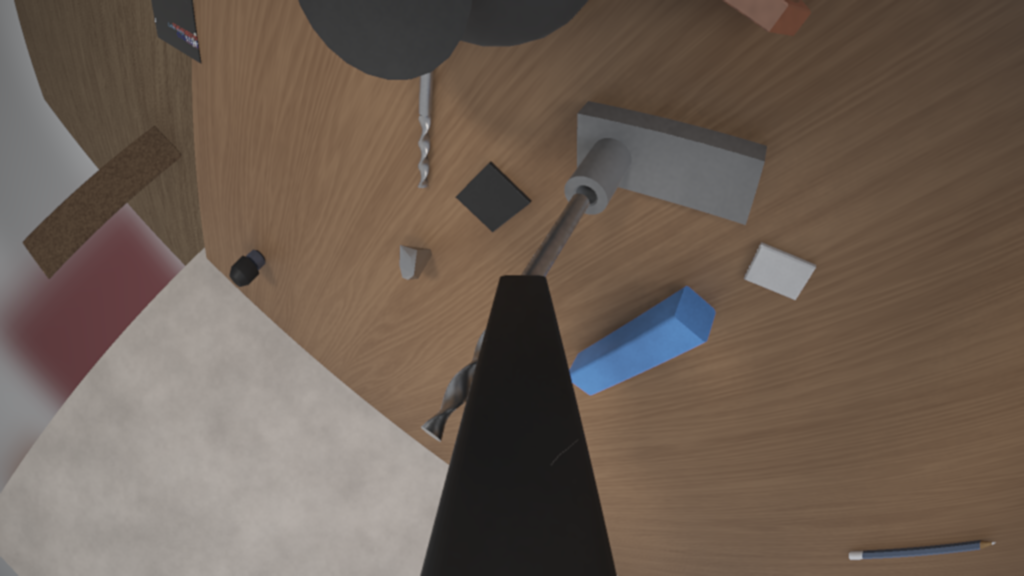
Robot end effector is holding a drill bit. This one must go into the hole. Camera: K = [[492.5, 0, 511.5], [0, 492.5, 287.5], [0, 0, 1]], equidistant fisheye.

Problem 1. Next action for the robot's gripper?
Shift the drill bit 3.4 mm away from the camera. Then push it straight in.
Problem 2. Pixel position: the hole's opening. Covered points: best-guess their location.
(585, 195)
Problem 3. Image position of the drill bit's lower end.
(581, 199)
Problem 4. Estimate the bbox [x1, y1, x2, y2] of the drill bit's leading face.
[574, 193, 588, 205]
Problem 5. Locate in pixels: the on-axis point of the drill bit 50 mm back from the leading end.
(495, 334)
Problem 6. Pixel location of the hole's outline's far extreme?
(581, 202)
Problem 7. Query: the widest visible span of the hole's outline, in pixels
22 px
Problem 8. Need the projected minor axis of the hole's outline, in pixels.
16 px
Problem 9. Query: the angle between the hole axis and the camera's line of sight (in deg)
43 degrees
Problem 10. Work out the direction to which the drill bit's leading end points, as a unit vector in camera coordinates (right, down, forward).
[0.47, -0.71, 0.53]
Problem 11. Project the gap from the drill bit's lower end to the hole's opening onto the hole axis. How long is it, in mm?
6.1 mm
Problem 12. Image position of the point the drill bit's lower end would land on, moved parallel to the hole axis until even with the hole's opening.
(589, 188)
